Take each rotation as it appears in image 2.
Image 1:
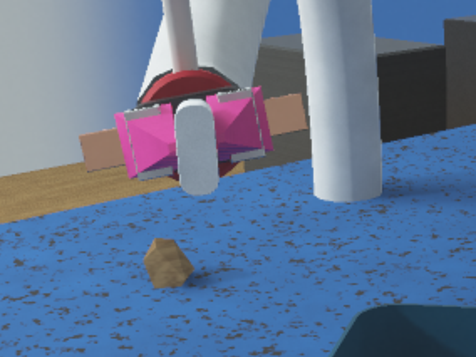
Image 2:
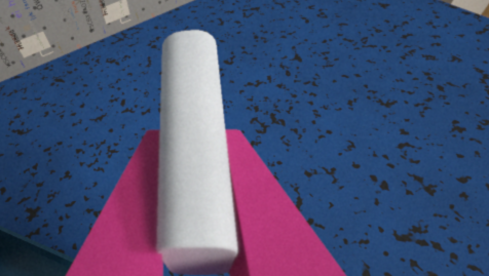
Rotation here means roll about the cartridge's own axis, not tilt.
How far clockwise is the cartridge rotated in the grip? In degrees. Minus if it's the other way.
-6.8
